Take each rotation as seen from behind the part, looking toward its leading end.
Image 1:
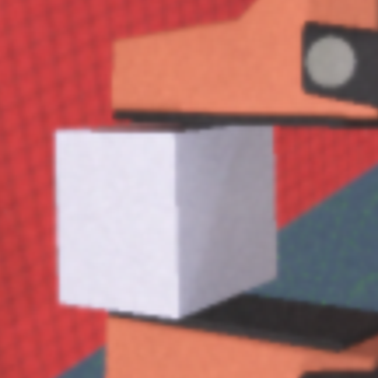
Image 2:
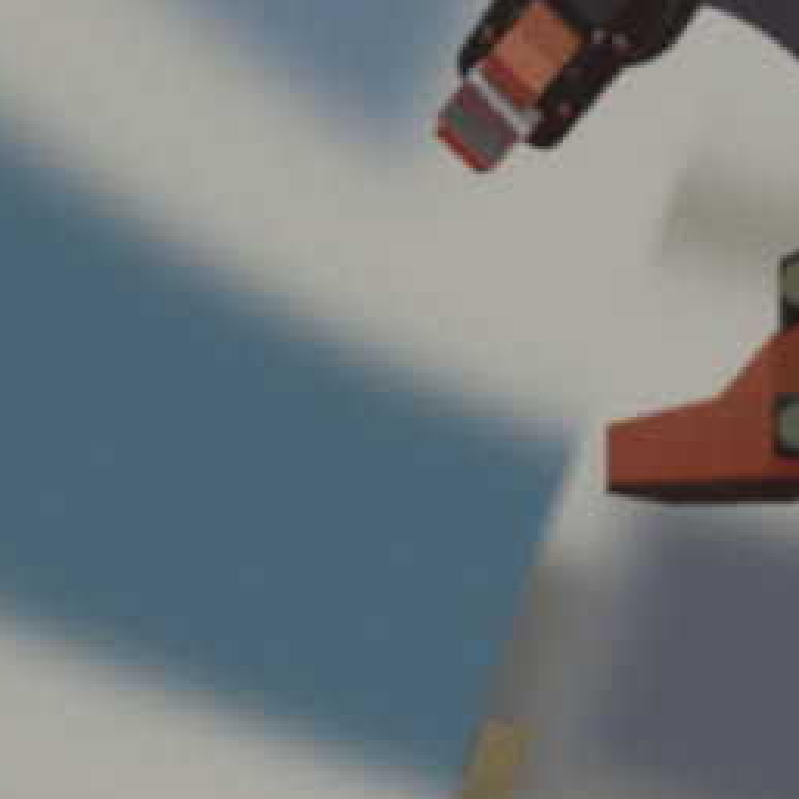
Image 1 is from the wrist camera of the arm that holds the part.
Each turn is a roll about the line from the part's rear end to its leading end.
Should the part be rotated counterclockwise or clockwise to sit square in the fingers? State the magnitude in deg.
Clockwise, 3°

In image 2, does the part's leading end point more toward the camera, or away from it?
Toward

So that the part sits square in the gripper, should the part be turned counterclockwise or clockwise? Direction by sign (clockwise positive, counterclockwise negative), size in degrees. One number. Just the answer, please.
3
